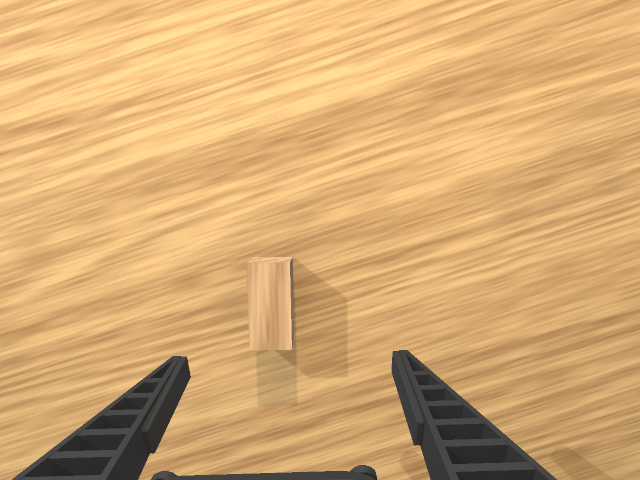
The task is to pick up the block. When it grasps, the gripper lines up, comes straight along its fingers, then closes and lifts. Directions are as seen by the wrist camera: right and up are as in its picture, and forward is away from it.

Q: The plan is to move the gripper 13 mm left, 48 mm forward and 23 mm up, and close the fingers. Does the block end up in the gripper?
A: Yes.
